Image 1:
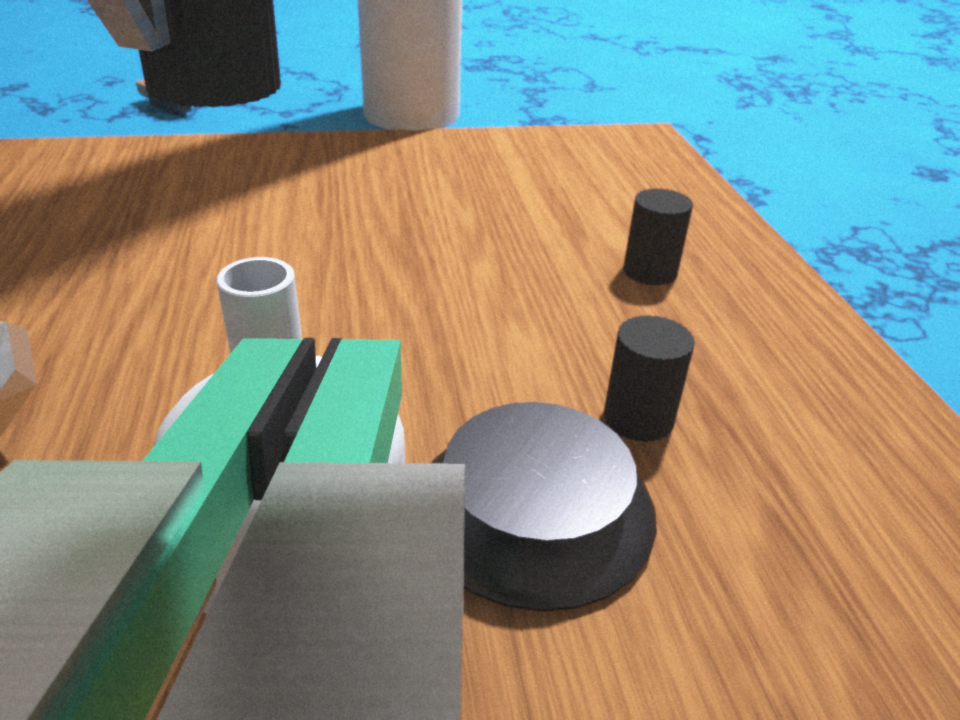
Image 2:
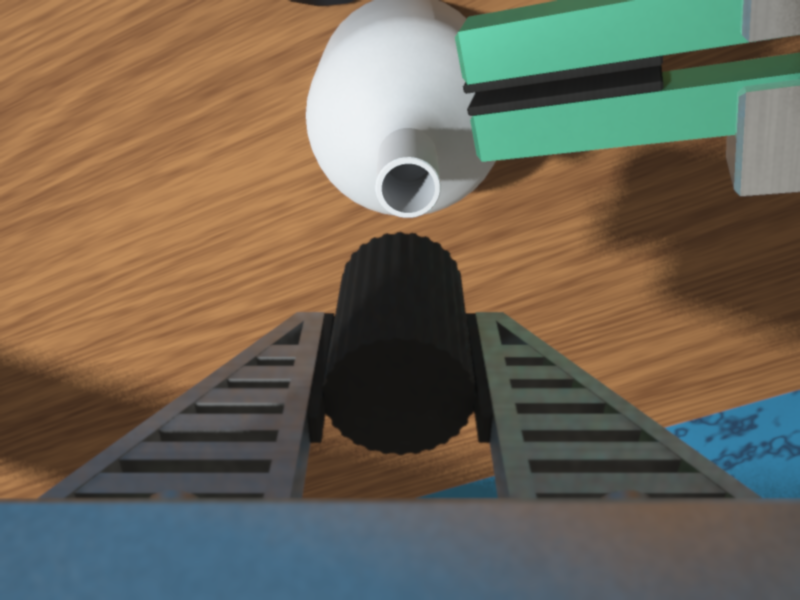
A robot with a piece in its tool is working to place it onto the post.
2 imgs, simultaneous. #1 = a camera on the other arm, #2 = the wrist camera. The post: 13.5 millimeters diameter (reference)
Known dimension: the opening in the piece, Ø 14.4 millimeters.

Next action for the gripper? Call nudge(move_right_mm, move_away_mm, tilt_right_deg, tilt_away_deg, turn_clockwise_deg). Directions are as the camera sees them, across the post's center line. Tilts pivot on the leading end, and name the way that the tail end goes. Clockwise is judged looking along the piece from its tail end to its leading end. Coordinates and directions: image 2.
nudge(1.5, -2.7, 1, 1, 0)
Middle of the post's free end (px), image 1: [255, 275]
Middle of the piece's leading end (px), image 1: [214, 85]
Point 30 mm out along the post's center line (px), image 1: [229, 109]
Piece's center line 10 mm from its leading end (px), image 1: [205, 17]
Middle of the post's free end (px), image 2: [408, 188]
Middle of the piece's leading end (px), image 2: [401, 285]
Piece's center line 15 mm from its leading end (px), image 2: [400, 339]
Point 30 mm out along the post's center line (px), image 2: [410, 262]
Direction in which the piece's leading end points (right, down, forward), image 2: [0.01, -0.54, 0.84]
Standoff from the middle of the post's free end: 33.0 mm
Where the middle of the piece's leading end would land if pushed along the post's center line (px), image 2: [401, 200]
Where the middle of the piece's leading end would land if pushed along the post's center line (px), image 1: [245, 269]
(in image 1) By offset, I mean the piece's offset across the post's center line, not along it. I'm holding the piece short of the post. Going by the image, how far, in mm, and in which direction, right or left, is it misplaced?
1.6 mm, left
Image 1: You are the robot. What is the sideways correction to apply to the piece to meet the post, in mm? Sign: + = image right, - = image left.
+1.6 mm
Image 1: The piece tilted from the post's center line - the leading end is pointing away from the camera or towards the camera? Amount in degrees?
0.3° towards
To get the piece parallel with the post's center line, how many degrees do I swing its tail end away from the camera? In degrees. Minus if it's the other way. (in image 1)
-0.3
